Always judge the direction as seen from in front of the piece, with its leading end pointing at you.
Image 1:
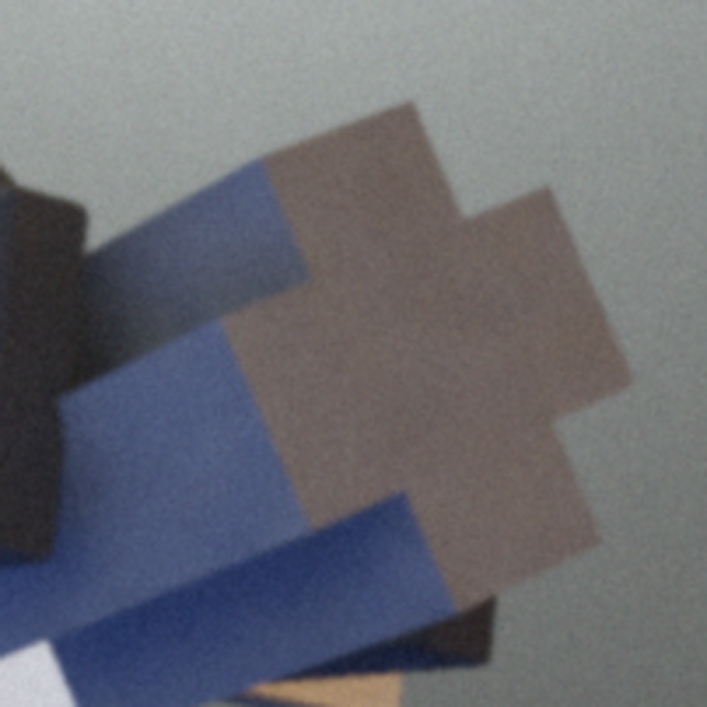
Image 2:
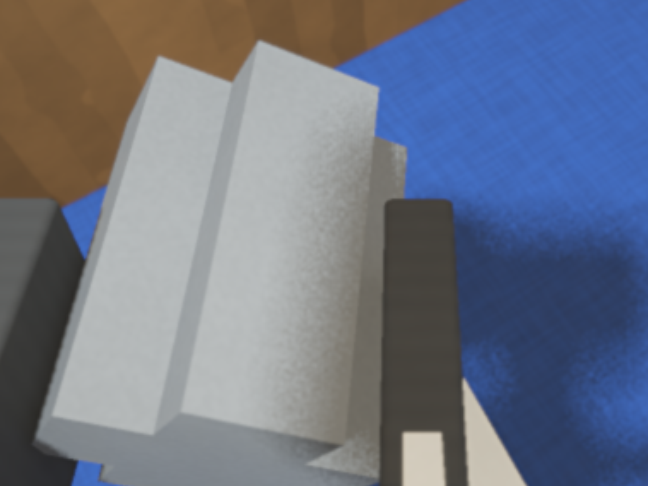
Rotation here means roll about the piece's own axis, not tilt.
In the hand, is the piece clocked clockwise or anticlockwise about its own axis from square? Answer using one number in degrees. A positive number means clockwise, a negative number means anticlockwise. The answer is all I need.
-29
